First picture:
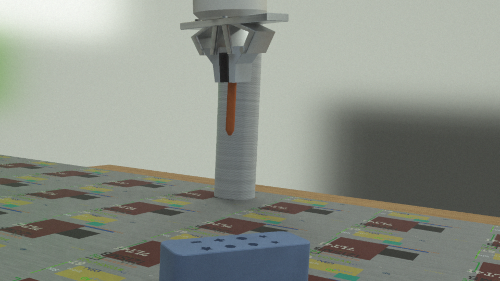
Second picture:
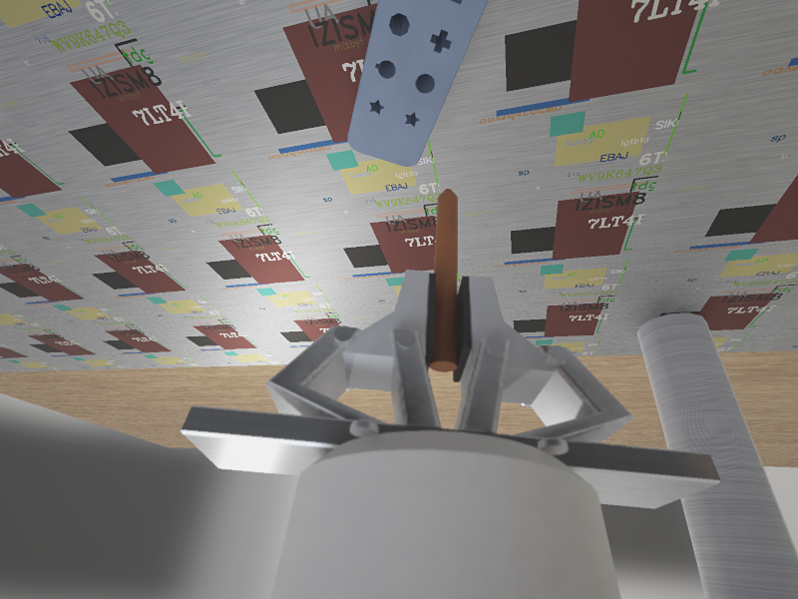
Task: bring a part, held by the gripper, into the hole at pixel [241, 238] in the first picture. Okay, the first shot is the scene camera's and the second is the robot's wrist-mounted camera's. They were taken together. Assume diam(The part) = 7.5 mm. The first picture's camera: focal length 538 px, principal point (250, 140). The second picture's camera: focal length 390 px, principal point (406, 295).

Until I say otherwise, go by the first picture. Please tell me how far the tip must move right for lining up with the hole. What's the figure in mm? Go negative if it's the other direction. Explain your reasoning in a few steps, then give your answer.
Tip at (229, 135), hole at (241, 238)
Gap along the axis ≈ 87.1 mm
Pushed straight in, it lands at (224, 236)
Its miss has a component of 16.9 px left
Scale that way ≈ 1.17 px/mm
Offset = 16.9 / 1.17 = 14.4 mm
So: 14.4
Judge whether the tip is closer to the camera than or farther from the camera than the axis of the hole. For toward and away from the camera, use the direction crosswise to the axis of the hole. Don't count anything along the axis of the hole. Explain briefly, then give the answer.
The first picture: tip at (229, 135), hole at (241, 238)
The second picture: tip at (447, 191), hole at (425, 84)
Let g be the gap along the axis, d the offset away from the first picture's camera, and s the offset to the right in the first picture
s ≈ -14.4 mm
In the first picture it looks 85.1 mm out along the axis: 0.97 g + 0.25 d = 85.1
In the second picture it looks 12.1 mm across the axis (right is positive): 0.74 d - 0.68 s = 12.1
Solving: g = 86.9 mm, d = 3.1 mm
So: farther
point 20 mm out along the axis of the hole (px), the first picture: (242, 215)
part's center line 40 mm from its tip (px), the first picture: (232, 88)
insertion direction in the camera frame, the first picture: [-0.05, 1.00, 0.07]
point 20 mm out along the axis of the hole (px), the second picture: (423, 106)
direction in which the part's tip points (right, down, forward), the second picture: [0.08, -0.83, 0.55]
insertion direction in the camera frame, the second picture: [0.08, -0.83, 0.55]
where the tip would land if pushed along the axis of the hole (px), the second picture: (451, 69)
